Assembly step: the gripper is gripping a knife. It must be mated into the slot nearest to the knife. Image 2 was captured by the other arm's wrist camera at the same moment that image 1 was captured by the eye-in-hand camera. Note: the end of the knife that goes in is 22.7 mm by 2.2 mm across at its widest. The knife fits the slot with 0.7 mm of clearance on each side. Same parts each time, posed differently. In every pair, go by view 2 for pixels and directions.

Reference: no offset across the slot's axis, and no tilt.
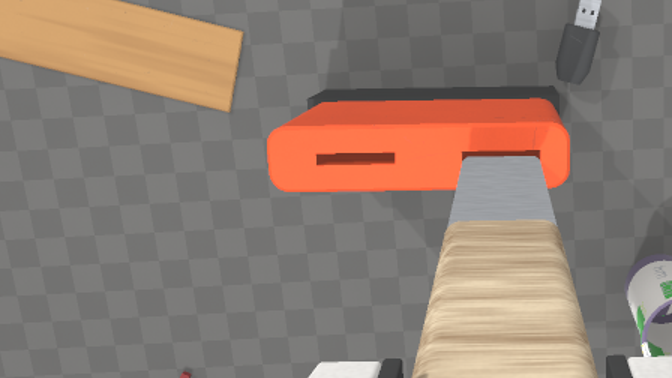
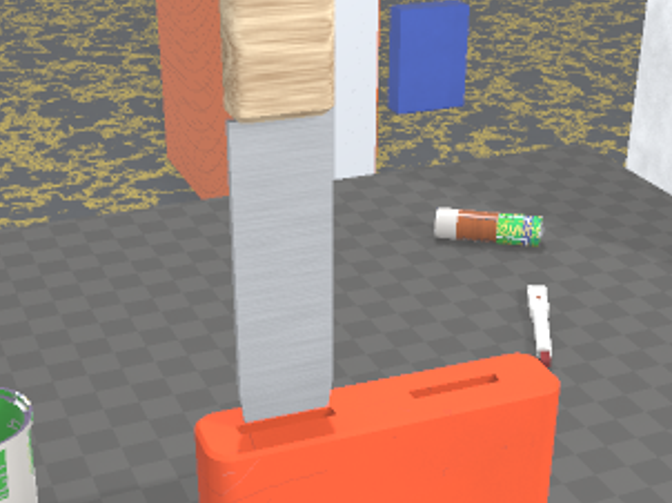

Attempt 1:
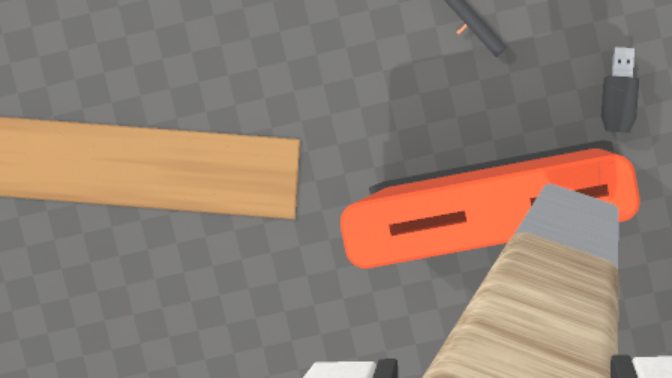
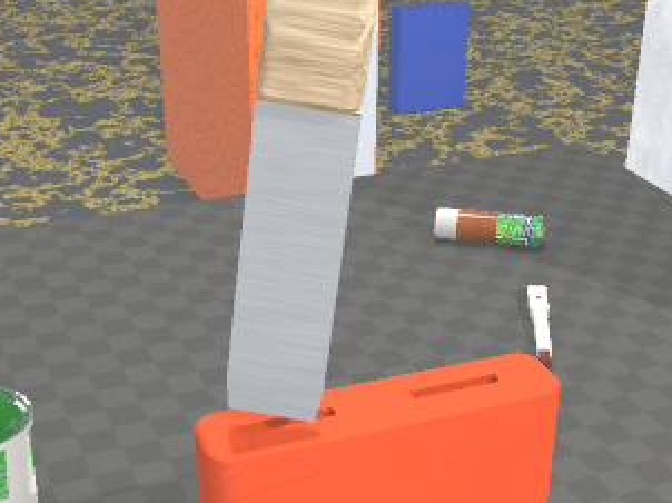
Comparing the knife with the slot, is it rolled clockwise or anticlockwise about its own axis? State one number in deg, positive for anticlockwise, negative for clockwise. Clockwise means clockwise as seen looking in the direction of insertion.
-28
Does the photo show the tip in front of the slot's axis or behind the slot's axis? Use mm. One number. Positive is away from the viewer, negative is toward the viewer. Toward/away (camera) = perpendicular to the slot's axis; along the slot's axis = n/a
-1.2
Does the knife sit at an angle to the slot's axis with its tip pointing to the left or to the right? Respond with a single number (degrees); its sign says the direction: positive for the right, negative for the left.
-8
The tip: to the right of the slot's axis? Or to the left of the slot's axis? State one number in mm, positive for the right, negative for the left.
-3.5
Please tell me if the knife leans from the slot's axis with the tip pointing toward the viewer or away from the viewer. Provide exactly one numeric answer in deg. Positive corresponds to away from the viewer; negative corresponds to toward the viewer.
-6
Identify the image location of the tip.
[271, 414]
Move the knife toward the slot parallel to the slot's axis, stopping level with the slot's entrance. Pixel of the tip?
[272, 423]
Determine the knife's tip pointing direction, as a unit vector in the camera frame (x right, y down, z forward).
[-0.15, 0.91, 0.38]

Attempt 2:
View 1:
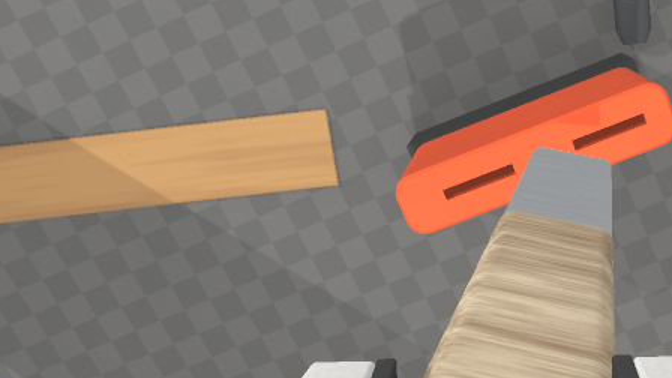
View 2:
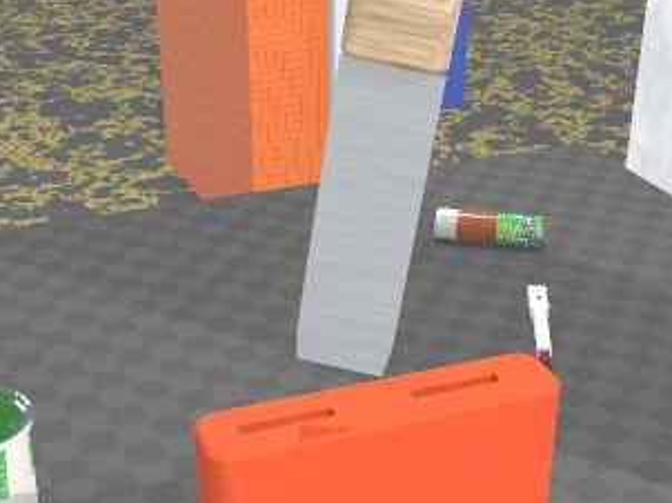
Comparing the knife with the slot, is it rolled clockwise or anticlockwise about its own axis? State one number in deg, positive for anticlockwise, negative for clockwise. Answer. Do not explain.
-31
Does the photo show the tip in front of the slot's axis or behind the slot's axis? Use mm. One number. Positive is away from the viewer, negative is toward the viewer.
4.1
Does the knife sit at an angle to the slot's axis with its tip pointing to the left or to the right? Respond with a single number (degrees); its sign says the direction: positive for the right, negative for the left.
-9
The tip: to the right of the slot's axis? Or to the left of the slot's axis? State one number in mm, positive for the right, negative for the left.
12.8
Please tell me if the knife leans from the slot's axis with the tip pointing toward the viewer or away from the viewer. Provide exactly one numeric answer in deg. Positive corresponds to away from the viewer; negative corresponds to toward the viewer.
0
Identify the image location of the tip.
[339, 366]
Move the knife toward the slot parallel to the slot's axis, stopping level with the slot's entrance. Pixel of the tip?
[339, 410]
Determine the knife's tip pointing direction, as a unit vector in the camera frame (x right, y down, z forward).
[-0.17, 0.86, 0.47]

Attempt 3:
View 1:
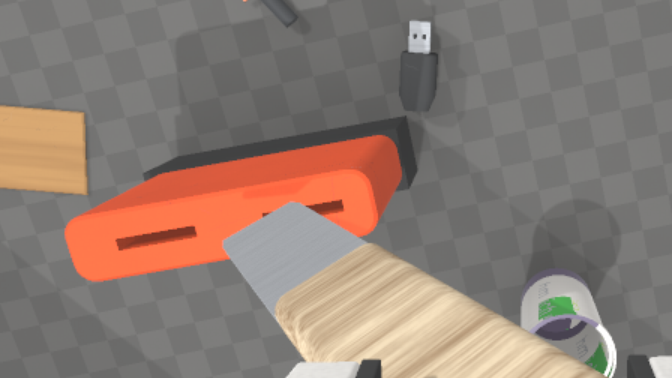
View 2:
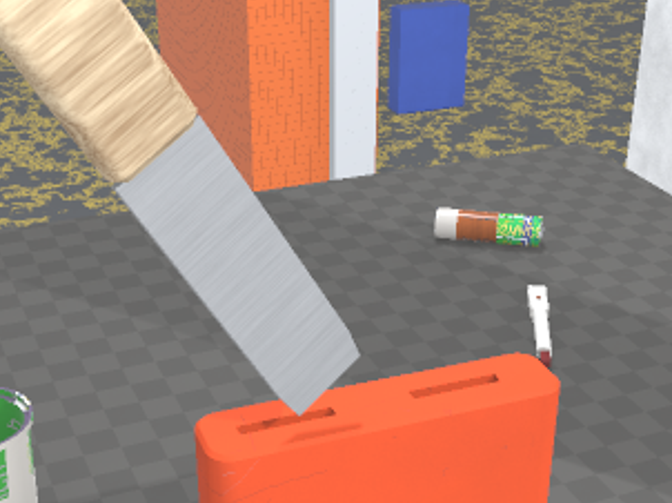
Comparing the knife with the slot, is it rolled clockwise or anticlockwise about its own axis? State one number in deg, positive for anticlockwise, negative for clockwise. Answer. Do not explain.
15
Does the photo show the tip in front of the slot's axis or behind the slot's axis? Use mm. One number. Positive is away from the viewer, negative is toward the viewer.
1.7
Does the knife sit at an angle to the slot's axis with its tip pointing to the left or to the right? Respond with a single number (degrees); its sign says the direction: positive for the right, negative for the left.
28
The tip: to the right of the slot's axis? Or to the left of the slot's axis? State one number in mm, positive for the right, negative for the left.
10.1
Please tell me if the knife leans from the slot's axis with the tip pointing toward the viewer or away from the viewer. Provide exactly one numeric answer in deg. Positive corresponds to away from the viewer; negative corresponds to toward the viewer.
12
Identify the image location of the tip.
[328, 384]
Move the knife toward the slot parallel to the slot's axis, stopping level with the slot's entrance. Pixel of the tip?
[328, 416]
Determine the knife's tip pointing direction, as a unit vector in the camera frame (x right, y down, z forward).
[0.44, 0.66, 0.61]

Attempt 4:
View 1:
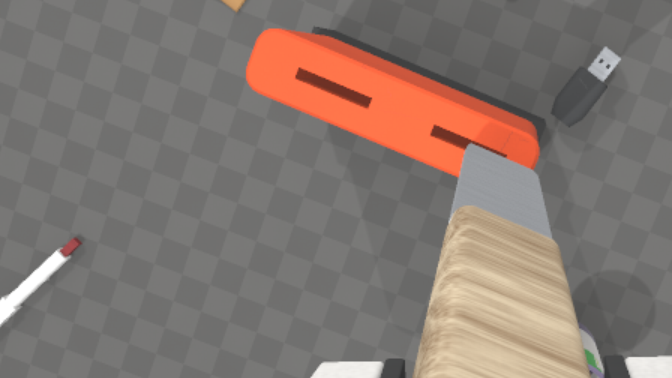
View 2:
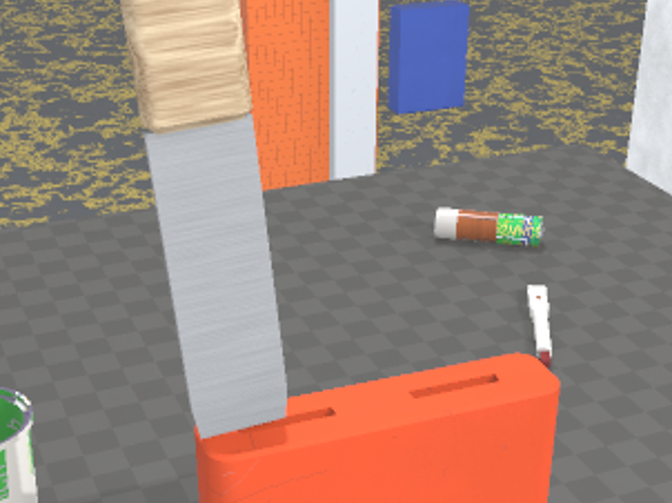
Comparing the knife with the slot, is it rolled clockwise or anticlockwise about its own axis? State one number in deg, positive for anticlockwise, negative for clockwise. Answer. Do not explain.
-1
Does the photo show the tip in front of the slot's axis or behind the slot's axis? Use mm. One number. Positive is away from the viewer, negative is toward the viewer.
-3.5
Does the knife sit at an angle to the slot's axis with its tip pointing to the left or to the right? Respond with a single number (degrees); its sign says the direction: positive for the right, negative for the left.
5
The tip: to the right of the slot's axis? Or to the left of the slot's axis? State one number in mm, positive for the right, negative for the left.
-10.2
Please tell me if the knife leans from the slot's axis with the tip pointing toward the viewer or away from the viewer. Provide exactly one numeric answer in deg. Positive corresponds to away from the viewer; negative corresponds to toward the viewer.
-3
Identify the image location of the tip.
[243, 427]
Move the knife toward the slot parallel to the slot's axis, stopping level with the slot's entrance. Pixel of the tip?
[243, 430]
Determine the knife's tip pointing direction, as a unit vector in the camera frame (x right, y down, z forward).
[0.07, 0.89, 0.46]
